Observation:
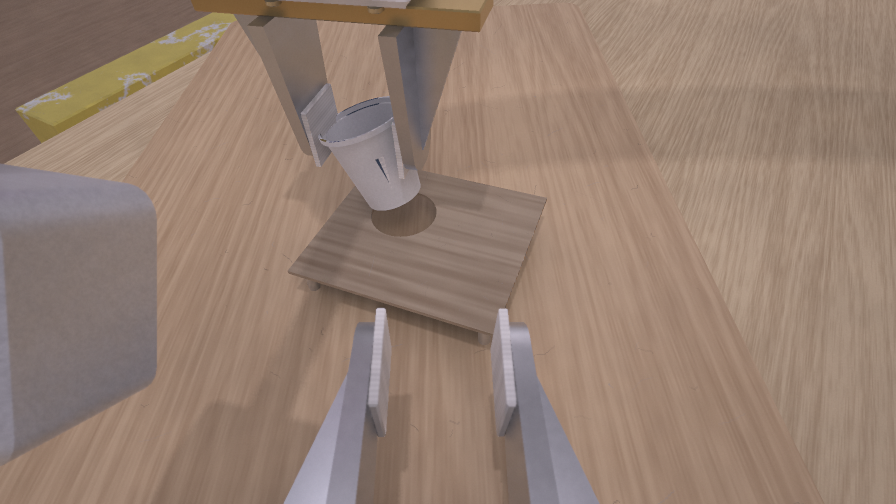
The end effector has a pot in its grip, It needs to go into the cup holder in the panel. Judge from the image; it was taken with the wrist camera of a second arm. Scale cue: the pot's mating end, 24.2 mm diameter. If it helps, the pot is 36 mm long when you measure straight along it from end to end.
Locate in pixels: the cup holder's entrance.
(403, 213)
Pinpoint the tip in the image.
(394, 193)
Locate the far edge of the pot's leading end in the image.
(393, 180)
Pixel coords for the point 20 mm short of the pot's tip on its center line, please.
(376, 154)
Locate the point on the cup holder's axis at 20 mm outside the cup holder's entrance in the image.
(398, 178)
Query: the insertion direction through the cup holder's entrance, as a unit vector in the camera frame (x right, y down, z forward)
[0.04, 0.67, 0.74]
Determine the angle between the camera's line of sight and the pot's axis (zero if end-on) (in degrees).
62
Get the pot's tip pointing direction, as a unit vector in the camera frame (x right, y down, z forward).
[0.30, 0.74, 0.60]
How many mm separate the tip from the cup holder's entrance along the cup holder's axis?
10 mm
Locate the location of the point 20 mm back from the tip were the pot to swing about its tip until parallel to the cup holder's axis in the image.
(388, 156)
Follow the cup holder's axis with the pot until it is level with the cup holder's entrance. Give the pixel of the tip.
(397, 211)
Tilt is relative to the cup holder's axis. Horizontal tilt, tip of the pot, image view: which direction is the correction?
Left
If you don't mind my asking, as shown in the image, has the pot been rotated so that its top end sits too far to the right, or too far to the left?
Its top end sits 14° too far to the left.
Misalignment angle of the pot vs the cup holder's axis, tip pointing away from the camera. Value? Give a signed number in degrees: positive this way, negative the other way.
-11
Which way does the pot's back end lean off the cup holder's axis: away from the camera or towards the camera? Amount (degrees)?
11° away
